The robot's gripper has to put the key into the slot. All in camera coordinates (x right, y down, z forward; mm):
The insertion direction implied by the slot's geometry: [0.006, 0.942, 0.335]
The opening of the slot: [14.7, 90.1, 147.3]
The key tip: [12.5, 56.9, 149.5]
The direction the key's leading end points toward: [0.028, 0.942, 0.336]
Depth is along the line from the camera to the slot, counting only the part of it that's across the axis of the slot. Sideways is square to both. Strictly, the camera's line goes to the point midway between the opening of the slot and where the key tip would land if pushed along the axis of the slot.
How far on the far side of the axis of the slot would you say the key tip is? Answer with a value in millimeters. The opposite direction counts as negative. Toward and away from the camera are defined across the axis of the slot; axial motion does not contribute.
13
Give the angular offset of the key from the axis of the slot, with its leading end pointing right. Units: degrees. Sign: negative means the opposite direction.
1
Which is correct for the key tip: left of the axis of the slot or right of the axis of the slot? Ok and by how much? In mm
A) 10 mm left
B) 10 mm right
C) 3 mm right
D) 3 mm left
D
